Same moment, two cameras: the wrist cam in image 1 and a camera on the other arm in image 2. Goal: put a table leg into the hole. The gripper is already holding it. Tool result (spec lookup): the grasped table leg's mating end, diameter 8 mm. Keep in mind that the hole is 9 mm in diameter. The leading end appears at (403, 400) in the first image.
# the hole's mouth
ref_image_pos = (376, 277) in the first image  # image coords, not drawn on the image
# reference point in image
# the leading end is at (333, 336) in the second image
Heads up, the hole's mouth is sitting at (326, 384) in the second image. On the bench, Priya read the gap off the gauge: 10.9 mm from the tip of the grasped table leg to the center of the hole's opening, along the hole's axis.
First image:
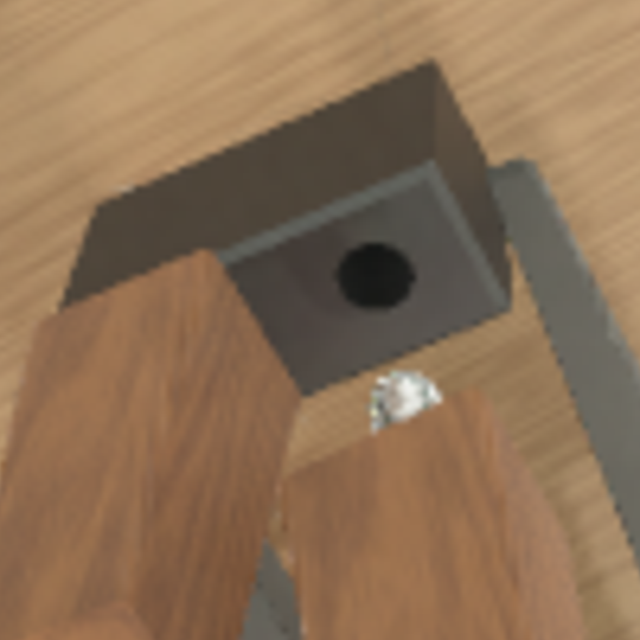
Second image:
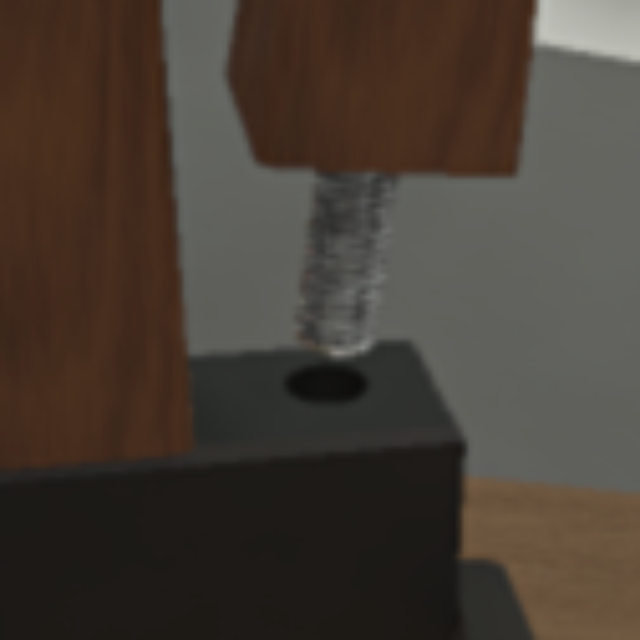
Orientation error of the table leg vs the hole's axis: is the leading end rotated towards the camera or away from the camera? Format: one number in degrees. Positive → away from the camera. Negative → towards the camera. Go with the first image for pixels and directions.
-1

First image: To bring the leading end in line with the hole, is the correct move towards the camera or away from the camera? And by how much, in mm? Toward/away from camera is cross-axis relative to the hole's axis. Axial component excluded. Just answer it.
Towards, 10 mm

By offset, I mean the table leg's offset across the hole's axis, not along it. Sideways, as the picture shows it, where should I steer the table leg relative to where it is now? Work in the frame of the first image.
Further left

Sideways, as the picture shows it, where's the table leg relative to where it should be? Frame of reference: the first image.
Too far right

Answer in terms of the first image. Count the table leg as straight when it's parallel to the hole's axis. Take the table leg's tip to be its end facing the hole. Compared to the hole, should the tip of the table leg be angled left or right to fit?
Right.

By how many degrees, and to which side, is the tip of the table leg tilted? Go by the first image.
7° to the left
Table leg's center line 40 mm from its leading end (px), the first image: (444, 618)
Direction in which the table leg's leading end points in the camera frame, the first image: [-0.23, -0.46, 0.86]
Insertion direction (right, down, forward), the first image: [-0.11, -0.45, 0.88]
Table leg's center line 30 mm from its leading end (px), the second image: (375, 44)
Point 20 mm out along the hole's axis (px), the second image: (329, 208)
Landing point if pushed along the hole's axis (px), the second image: (331, 435)
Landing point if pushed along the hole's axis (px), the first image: (404, 352)
